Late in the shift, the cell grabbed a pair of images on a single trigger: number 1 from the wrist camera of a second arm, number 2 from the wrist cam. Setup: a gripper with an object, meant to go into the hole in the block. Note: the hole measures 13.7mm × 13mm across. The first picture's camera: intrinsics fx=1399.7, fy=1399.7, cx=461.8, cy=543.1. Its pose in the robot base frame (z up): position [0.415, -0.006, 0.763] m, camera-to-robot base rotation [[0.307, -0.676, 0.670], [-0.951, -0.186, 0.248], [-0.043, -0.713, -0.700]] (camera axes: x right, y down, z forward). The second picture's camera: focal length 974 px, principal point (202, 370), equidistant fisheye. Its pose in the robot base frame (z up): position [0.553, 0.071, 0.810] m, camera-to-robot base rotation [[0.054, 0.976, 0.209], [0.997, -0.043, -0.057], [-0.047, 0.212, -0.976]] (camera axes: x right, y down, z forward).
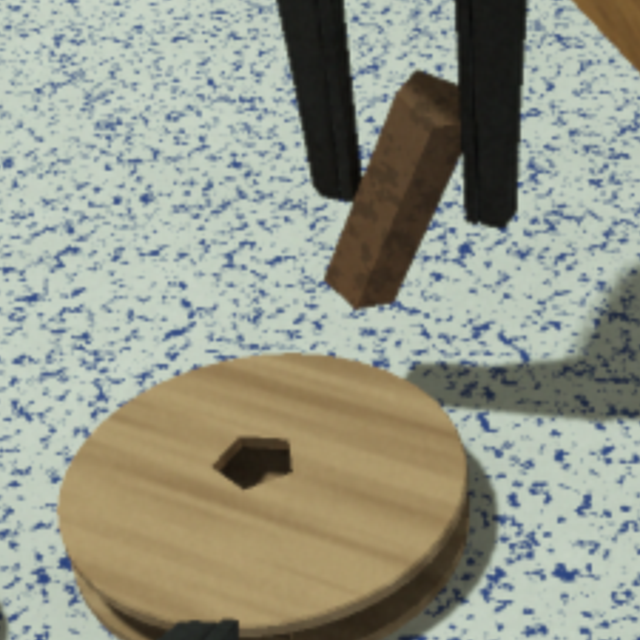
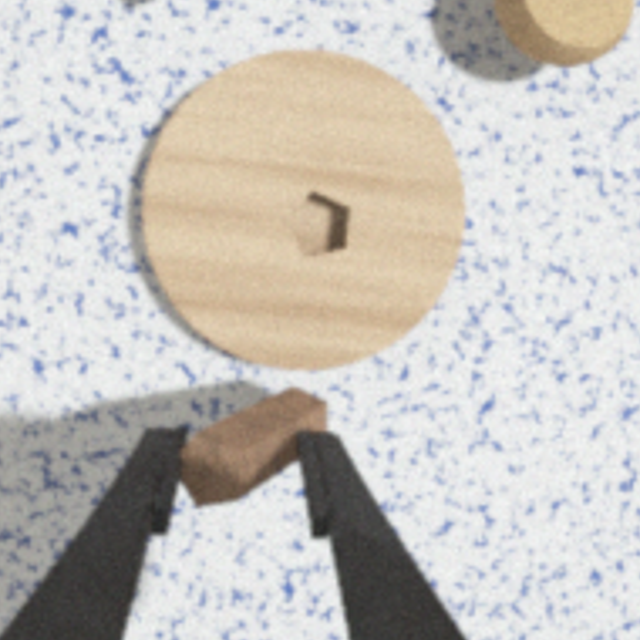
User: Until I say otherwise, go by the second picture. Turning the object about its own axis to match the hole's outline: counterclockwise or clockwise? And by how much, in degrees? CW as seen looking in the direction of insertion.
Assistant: clockwise, 5°
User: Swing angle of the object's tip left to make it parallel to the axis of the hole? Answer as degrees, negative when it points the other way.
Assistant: 25
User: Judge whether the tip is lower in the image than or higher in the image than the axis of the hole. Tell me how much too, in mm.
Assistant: lower, 36.9 mm
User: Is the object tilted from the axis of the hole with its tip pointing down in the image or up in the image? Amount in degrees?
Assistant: down, 1°
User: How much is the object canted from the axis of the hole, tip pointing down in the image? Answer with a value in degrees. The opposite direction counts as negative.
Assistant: 1
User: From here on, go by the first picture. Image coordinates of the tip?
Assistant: (360, 283)
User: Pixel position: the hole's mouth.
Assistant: (255, 460)
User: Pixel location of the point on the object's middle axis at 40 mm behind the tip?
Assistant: (436, 102)
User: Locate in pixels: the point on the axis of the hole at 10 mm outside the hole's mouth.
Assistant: (245, 412)
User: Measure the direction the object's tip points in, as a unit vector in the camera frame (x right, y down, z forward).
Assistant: [-0.34, 0.54, 0.77]
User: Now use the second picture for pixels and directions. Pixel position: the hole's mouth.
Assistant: (319, 225)
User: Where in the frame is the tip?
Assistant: (302, 418)
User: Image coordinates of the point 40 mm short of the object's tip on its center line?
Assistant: (209, 471)
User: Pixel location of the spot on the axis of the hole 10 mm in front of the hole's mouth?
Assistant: (323, 228)
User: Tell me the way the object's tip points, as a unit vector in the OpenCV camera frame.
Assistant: [0.46, -0.17, 0.87]
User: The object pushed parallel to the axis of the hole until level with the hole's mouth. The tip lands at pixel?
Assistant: (299, 404)
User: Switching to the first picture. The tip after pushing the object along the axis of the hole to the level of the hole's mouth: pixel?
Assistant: (366, 335)
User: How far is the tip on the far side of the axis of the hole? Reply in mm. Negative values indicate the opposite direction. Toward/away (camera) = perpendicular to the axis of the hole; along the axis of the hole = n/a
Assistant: 30.0
